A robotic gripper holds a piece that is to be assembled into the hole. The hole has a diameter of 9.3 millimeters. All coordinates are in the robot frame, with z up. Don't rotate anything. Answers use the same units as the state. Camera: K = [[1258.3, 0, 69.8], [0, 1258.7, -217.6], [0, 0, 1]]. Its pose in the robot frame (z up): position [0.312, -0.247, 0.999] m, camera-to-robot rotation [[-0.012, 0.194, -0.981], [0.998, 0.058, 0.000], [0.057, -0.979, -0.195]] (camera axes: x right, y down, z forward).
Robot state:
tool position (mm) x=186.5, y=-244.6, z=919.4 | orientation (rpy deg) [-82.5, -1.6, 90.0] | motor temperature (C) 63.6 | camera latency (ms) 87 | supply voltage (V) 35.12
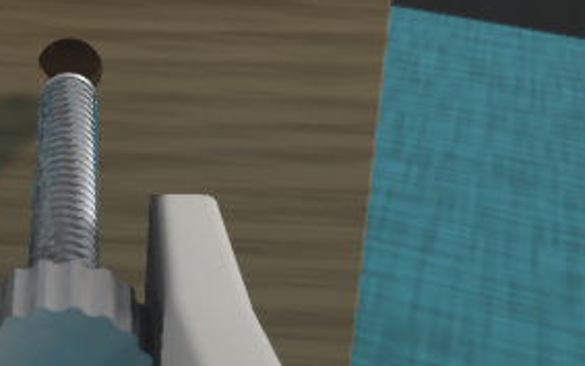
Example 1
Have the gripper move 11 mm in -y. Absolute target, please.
x=186.5, y=-255.6, z=919.4
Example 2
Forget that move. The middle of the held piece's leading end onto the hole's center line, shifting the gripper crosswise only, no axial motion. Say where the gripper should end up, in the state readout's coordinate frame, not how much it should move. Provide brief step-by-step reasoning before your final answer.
Now at x=186.5, y=-244.6, z=919.4
Move by x=0.0, y=0.0, z=1.1
x: 186.5 + 0.0 = 186.5
y: -244.6 + 0.0 = -244.6
z: 919.4 + 1.1 = 920.5
Answer: x=186.5, y=-244.6, z=920.5
